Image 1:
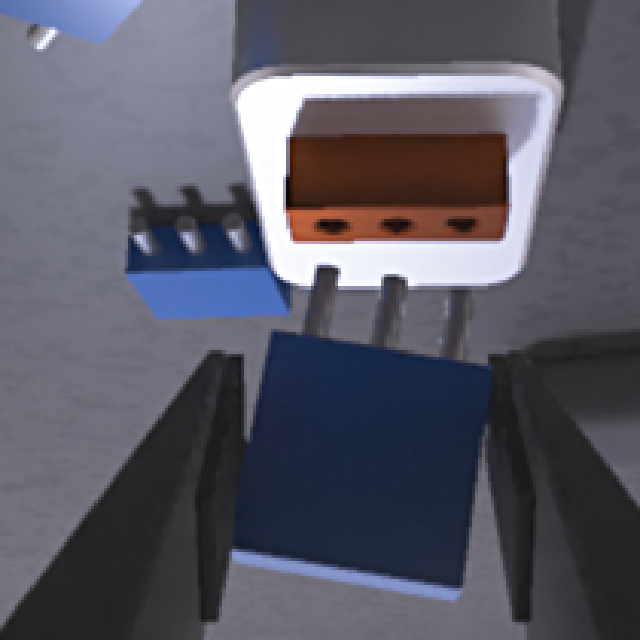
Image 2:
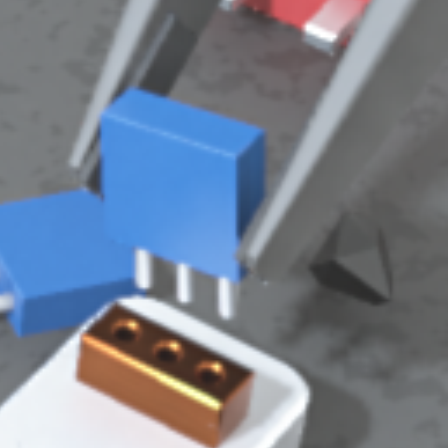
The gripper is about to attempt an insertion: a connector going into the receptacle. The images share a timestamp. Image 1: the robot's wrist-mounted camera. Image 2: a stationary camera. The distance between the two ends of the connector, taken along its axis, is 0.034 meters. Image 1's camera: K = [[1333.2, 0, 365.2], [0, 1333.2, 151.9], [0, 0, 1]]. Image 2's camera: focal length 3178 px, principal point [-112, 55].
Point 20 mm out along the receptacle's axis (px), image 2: [182, 259]
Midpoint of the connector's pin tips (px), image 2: [187, 297]
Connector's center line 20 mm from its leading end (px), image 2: [184, 195]
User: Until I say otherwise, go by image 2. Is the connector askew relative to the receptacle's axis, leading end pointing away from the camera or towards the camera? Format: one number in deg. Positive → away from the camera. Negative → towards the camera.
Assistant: -4
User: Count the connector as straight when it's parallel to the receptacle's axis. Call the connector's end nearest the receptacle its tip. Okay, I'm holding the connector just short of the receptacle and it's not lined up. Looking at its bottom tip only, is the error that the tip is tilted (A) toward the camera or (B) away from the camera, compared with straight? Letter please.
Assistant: A
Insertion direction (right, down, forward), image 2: [-0.07, 0.80, 0.60]
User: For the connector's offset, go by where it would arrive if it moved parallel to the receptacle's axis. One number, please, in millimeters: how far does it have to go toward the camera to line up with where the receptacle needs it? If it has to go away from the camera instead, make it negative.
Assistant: +4 mm
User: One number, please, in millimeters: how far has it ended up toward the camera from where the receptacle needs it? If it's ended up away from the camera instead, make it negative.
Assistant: -4 mm
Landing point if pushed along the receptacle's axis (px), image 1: [394, 211]
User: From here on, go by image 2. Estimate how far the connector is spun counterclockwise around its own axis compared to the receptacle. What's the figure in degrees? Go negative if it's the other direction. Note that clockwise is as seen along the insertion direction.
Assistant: -1
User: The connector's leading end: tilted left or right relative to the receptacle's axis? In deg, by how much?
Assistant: 9° right
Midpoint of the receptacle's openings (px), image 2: [167, 352]
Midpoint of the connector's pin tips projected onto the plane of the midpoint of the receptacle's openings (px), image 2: [180, 336]
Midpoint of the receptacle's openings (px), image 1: [397, 226]
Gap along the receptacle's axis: 9 mm
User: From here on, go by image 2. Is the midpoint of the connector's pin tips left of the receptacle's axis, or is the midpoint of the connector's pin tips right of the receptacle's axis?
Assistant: Right
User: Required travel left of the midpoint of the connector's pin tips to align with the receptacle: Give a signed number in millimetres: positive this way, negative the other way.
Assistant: 2
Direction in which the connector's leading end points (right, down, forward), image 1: [0.17, -0.89, 0.43]
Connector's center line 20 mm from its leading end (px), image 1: [366, 446]
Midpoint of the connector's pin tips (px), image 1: [395, 279]
